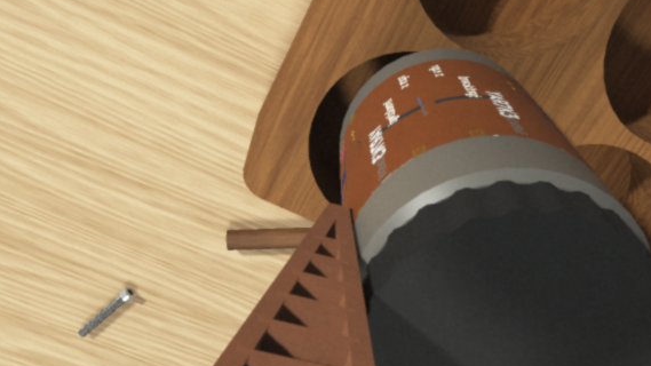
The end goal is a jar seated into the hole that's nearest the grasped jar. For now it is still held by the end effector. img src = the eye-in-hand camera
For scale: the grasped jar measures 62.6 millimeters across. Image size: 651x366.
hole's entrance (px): [405, 148]
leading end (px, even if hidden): [436, 143]
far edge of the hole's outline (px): [432, 229]
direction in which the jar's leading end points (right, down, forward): [0.00, -0.43, 0.90]
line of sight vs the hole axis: 21.9 degrees
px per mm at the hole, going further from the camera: 2.8
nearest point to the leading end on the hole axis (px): [406, 150]
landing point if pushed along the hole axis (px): [435, 141]

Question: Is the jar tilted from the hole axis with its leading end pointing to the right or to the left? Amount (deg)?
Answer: 0.0 degrees

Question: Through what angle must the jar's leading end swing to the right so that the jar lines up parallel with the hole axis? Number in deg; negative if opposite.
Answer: 0.0

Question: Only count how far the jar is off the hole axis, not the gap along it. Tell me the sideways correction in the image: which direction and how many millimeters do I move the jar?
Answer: Left, 10.0 mm

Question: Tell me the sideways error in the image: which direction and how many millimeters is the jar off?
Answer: Right, 10.0 mm
